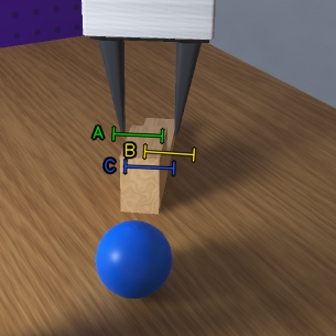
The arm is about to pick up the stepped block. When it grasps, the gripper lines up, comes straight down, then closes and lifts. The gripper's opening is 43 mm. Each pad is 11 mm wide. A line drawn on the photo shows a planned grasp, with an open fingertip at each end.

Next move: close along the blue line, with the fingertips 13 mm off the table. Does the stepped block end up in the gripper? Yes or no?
Yes
